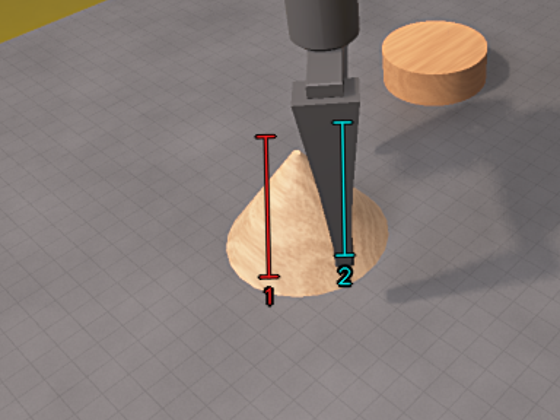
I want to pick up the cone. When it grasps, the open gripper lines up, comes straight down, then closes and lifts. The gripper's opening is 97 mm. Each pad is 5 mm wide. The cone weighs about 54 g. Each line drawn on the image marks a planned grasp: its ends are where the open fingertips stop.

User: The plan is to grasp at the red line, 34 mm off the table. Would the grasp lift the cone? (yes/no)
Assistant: no
